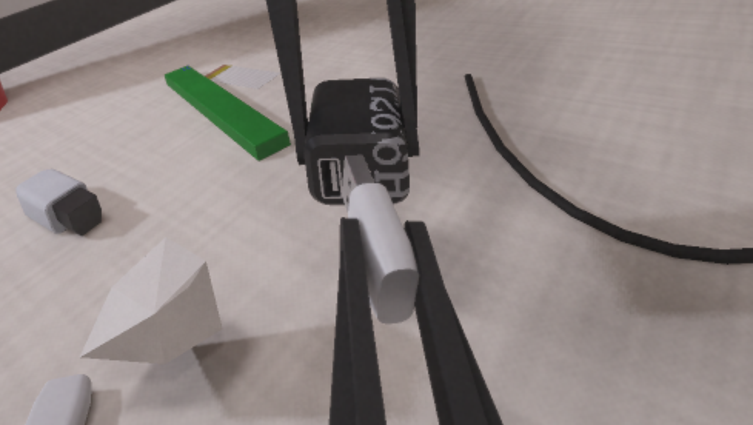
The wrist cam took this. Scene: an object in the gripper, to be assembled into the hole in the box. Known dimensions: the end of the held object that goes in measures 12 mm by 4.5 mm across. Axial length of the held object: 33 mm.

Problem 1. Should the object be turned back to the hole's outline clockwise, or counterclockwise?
counterclockwise

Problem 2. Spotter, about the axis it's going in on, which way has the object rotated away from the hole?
Clockwise

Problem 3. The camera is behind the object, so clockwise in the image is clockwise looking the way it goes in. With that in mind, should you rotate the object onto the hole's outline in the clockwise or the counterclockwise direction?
Rotate it in the counterclockwise direction.

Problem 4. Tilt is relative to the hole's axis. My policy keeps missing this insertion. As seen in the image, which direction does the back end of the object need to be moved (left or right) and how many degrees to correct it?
Left, 15 degrees

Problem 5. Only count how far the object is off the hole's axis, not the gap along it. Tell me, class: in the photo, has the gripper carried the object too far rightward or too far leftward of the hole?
It has carried it too far rightward.

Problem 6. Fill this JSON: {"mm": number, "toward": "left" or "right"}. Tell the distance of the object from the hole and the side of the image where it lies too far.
{"mm": 5, "toward": "right"}

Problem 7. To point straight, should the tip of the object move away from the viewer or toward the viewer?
away

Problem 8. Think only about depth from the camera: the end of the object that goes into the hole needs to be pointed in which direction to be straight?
Away from the camera

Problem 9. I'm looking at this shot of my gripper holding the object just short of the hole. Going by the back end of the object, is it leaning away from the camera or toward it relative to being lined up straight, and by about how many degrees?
Away from the camera, 3°

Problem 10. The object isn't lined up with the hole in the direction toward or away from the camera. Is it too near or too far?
Too near

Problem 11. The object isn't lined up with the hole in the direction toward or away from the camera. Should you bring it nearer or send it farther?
Farther
